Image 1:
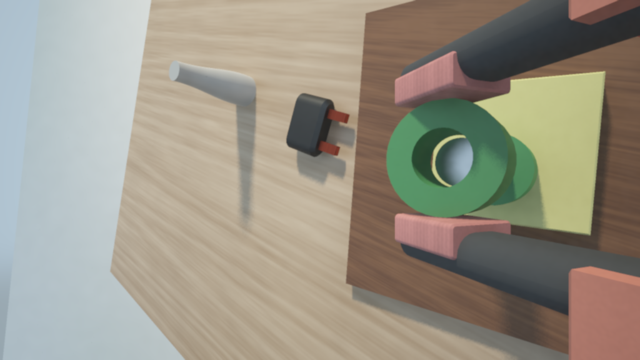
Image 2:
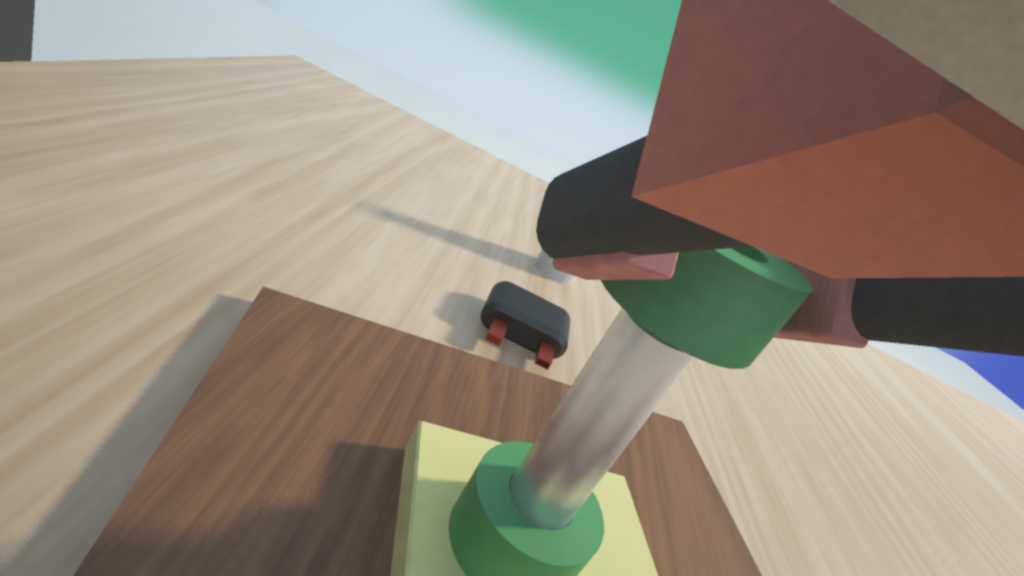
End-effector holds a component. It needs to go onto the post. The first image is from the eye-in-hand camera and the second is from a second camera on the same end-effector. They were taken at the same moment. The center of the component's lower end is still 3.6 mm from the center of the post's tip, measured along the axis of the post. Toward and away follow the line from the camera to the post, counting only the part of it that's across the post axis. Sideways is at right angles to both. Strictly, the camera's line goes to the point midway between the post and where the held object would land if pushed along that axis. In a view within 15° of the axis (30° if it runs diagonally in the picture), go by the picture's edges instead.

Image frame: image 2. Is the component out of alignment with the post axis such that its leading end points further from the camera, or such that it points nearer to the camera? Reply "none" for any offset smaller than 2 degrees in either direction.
none
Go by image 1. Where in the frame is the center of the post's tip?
[459, 162]
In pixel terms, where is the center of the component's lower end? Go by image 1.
[457, 161]
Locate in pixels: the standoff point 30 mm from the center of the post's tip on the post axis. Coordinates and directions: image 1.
[423, 154]
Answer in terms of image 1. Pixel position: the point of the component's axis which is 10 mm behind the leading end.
[446, 159]
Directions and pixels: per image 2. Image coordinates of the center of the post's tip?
[661, 325]
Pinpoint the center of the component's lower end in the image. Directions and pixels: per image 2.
[673, 309]
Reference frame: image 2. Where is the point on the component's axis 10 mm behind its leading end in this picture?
[706, 263]
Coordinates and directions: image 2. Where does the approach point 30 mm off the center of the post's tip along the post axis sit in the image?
[766, 175]
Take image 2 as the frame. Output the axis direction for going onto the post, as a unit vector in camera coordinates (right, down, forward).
[-0.43, 0.81, 0.40]
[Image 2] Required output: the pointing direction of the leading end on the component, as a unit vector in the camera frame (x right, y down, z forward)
[-0.44, 0.80, 0.41]
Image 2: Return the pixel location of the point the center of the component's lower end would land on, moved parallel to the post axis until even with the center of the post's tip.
[662, 325]
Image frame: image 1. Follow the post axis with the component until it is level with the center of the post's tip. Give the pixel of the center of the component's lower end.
[460, 162]
